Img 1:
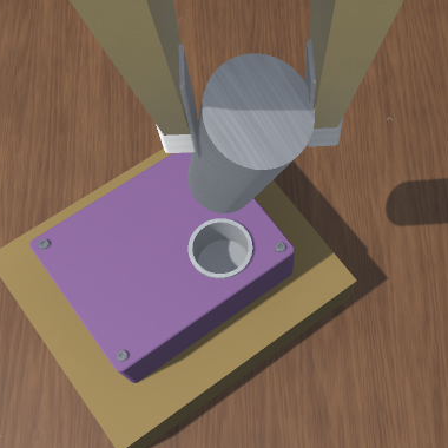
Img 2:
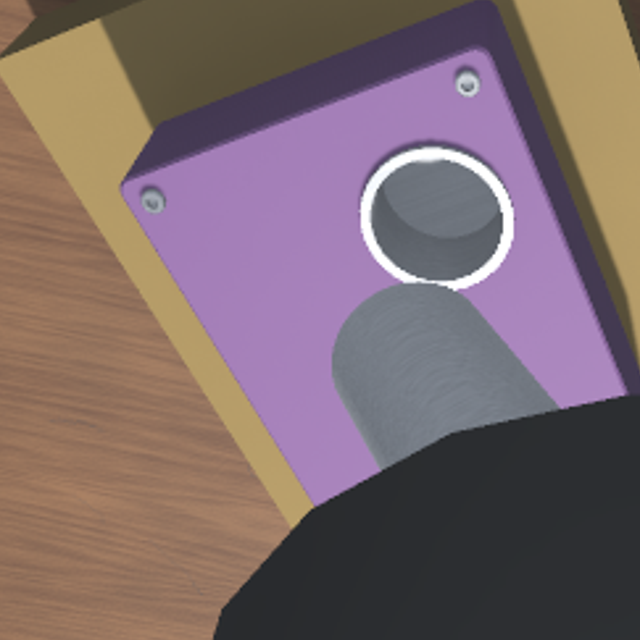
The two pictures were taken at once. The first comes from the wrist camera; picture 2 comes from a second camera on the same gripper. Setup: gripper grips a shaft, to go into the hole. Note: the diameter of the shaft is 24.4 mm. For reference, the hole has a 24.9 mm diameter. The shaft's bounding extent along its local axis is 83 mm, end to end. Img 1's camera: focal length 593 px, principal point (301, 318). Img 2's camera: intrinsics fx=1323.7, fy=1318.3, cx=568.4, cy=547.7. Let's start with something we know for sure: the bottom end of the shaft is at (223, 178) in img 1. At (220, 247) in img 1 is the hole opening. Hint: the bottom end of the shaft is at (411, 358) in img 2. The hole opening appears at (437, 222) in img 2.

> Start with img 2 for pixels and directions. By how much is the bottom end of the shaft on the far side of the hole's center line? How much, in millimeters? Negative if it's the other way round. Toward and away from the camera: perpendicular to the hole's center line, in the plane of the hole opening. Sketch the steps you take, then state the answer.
Img 2: leading end at (411, 358), hole at (437, 222)
Img 1: leading end at (223, 178), hole at (220, 247)
Let g be the gap along the axis, d the offset away from img 2's camera, and s the offset to the right in img 2
s ≈ -0.2 mm
In img 2 it looks 20.3 mm out along the axis: 0.44 g + 0.9 d = 20.3
In img 1 it looks 6.2 mm across the axis (right is positive): -0.99 d - 0.16 s = 6.2
Solving: g = 58.9 mm, d = -6.2 mm
Final answer: -6.2
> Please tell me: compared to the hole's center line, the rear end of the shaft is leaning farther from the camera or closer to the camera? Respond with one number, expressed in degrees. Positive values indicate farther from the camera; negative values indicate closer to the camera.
-10
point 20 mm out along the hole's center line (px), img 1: (216, 228)
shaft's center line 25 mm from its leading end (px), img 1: (230, 164)
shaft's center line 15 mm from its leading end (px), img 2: (442, 402)
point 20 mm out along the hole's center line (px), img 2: (428, 271)
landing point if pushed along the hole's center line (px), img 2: (441, 191)
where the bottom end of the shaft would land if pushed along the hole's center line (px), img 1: (234, 246)
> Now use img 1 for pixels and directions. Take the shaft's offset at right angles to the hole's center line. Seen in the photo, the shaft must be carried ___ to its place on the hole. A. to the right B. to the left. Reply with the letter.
B
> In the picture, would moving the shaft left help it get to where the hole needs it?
Yes
